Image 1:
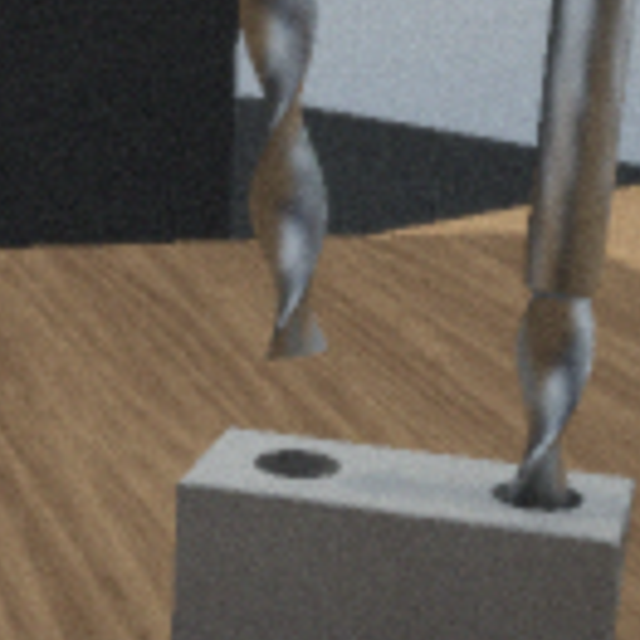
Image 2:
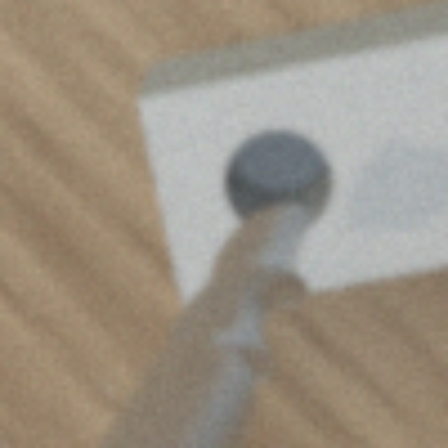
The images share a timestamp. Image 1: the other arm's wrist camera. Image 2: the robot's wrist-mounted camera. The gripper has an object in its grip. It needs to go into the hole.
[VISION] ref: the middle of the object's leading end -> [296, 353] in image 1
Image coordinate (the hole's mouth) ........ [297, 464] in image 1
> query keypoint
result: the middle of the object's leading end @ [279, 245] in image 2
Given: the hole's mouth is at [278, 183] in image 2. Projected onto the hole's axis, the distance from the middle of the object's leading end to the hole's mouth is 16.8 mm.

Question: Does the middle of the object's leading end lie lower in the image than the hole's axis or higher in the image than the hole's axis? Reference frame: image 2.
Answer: lower

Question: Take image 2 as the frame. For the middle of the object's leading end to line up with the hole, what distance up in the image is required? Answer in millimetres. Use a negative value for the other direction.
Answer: 3.0

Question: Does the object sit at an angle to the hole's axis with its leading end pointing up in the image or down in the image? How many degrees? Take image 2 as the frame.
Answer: 0 degrees

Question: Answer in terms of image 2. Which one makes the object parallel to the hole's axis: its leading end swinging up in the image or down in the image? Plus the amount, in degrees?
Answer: 0 degrees

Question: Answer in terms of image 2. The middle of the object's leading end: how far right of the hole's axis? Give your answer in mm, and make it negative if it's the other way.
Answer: 0.2

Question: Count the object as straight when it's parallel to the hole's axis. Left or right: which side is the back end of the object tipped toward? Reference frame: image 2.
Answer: Left
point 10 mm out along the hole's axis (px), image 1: [301, 395]
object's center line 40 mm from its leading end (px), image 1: [279, 49]
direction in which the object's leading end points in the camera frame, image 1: [0.09, 0.95, 0.31]
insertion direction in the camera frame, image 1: [-0.02, 0.93, 0.37]
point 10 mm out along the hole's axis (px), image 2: [277, 203]
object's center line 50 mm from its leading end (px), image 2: [202, 390]
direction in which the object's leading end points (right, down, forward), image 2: [0.20, -0.10, 0.97]
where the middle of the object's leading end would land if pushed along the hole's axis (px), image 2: [280, 209]
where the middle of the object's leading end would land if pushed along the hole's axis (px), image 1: [288, 470]

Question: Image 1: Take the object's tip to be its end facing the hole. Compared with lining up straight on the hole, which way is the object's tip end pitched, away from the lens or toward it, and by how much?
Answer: Toward the lens, 3°

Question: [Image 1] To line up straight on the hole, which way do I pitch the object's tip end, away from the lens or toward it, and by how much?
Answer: Away from the lens, 3°

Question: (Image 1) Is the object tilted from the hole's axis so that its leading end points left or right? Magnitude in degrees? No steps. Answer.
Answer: right, 6 degrees

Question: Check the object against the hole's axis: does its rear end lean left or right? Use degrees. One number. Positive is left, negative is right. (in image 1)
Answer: 6
